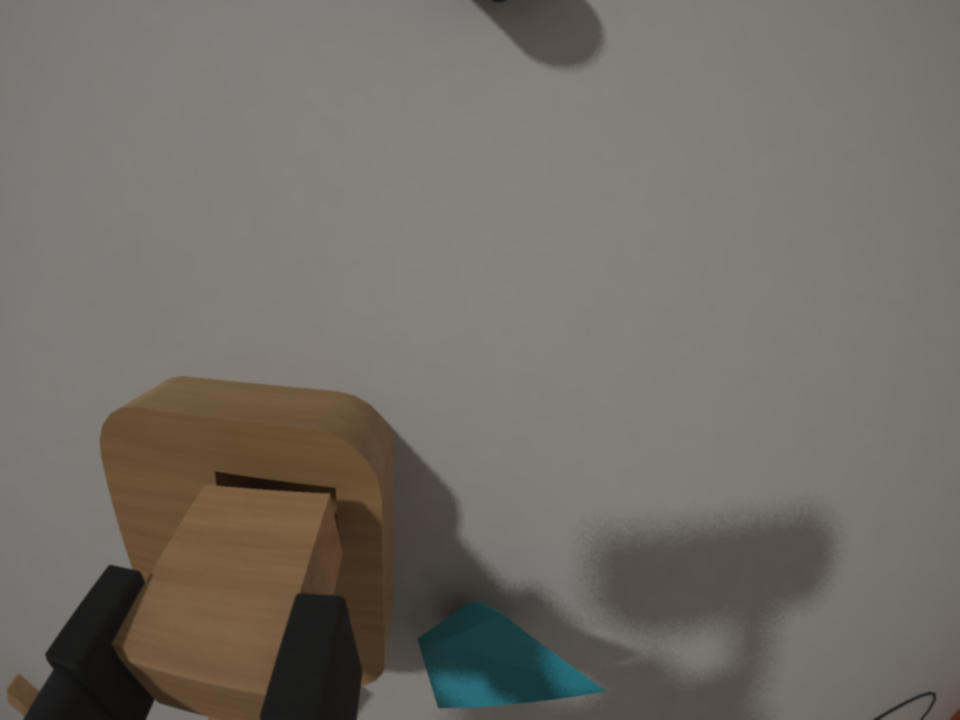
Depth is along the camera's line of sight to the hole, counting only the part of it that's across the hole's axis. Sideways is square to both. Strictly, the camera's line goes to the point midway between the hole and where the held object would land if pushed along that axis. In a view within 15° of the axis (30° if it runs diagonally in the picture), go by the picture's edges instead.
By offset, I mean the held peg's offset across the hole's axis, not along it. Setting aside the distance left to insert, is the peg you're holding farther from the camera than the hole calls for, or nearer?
Nearer

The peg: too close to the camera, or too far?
Too close

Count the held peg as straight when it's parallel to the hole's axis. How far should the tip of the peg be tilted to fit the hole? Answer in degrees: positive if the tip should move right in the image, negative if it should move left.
+4.6°

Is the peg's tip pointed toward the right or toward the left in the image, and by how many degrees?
Toward the left, 4.6°

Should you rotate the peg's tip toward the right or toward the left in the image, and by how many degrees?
Toward the right, 4.6°

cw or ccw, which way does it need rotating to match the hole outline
cw

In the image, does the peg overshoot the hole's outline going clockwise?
No.

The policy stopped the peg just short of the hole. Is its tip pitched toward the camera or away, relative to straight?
Its tip is pitched toward the camera.

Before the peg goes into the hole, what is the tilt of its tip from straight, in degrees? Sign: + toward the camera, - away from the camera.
+6.9°
